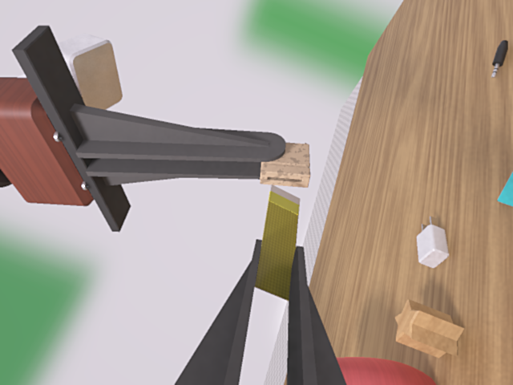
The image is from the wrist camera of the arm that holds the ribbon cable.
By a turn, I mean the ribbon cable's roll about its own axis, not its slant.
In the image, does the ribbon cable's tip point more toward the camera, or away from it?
Away

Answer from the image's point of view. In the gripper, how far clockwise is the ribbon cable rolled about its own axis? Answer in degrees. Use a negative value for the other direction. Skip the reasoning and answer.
24
